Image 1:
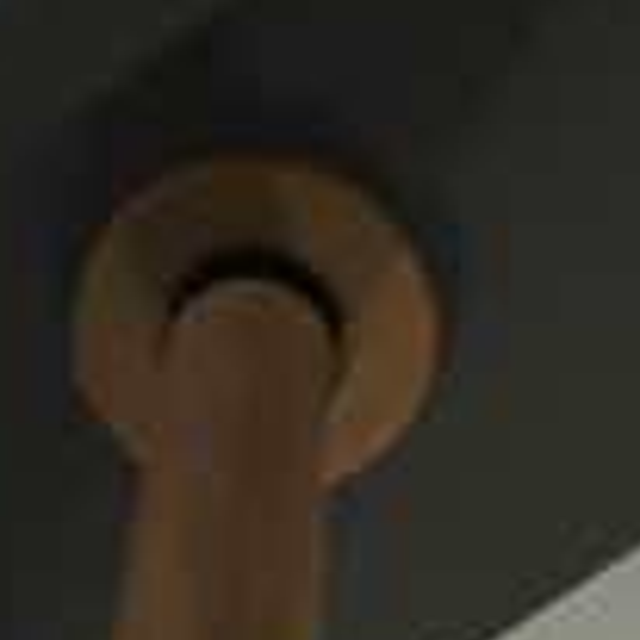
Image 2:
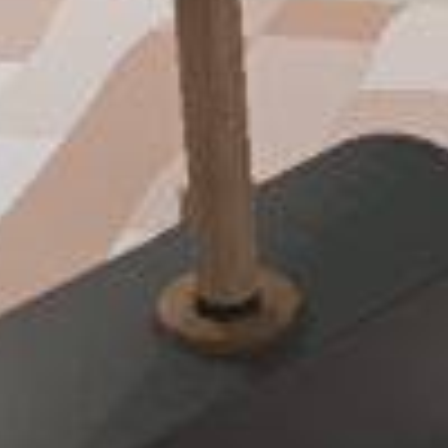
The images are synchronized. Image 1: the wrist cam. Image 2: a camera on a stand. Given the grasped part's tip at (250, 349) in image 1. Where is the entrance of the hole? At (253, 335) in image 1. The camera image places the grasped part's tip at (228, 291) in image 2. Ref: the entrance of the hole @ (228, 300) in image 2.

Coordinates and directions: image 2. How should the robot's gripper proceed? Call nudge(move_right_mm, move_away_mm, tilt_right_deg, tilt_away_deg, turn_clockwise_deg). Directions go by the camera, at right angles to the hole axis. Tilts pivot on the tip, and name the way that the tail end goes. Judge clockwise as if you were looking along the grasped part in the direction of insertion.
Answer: nudge(-0.1, -0.3, 0, 0, 0)
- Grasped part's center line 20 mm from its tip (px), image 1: (231, 509)
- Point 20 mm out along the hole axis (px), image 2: (218, 178)
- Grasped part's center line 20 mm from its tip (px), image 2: (219, 169)
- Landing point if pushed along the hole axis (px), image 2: (228, 299)
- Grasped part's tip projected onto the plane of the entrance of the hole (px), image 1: (251, 340)

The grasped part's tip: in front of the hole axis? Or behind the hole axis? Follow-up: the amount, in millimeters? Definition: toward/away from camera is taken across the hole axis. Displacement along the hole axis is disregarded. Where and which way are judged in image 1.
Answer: 0.3 mm behind

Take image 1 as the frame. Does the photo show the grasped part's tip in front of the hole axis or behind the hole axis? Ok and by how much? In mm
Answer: 0.3 mm behind
